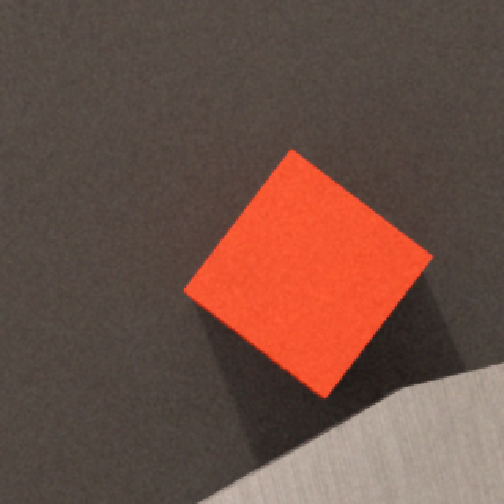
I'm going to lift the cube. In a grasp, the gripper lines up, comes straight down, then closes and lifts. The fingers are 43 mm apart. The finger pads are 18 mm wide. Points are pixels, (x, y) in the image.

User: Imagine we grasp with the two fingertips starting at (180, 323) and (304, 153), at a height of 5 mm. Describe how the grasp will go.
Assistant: It's held firmly, and lifts cleanly.
